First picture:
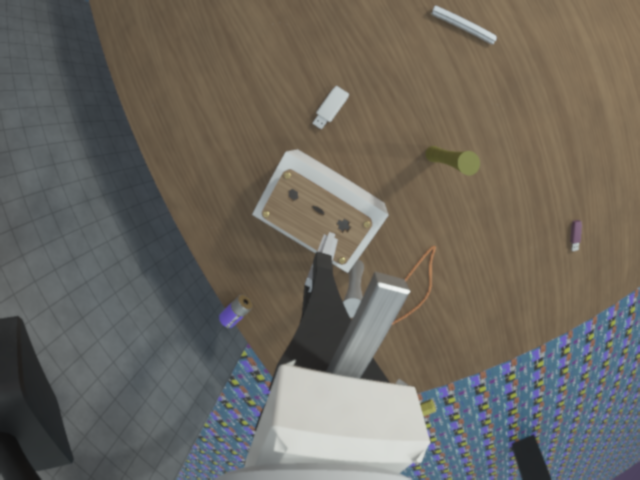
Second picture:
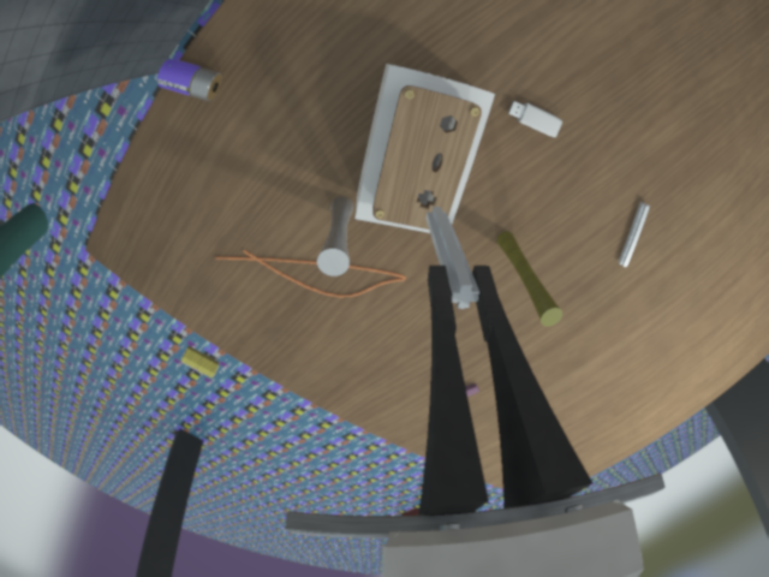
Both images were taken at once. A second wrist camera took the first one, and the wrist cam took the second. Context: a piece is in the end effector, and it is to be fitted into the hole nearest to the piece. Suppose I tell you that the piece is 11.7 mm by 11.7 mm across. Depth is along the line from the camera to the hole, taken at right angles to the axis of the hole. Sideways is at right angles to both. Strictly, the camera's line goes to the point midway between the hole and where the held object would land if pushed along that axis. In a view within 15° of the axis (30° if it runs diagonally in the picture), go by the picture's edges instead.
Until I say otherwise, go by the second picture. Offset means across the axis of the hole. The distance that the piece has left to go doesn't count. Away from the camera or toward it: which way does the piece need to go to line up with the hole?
away

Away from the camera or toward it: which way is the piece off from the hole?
toward

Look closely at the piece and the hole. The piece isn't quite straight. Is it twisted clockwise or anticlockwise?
anticlockwise

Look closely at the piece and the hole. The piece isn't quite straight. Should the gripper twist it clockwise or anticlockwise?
clockwise
